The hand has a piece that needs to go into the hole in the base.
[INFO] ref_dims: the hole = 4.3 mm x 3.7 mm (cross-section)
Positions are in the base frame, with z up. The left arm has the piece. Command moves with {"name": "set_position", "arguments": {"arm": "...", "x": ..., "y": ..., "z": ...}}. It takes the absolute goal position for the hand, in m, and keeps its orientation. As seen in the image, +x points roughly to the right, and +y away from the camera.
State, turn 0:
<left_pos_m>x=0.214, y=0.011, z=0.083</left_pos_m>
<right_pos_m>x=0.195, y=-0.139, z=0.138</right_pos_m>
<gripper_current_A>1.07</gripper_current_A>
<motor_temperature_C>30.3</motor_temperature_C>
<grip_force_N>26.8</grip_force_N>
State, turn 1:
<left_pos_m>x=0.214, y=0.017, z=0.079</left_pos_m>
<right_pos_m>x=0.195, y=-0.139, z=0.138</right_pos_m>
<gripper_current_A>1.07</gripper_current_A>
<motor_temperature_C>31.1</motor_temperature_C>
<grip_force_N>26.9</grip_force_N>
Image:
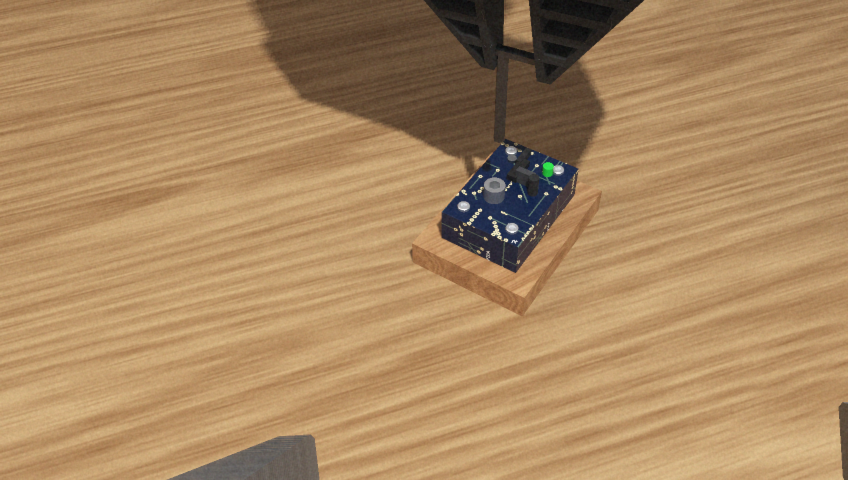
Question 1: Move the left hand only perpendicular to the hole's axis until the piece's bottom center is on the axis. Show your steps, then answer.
Now at x=0.214, y=0.017, z=0.079
Move by x=-0.001, y=0.000, z=0.000
x: 0.214 - 0.001 = 0.213
y: 0.017 + 0.000 = 0.017
z: 0.079 + 0.000 = 0.079
Answer: {"name": "set_position", "arguments": {"arm": "left", "x": 0.213, "y": 0.017, "z": 0.079}}
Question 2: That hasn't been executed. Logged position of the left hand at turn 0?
x=0.214, y=0.011, z=0.083
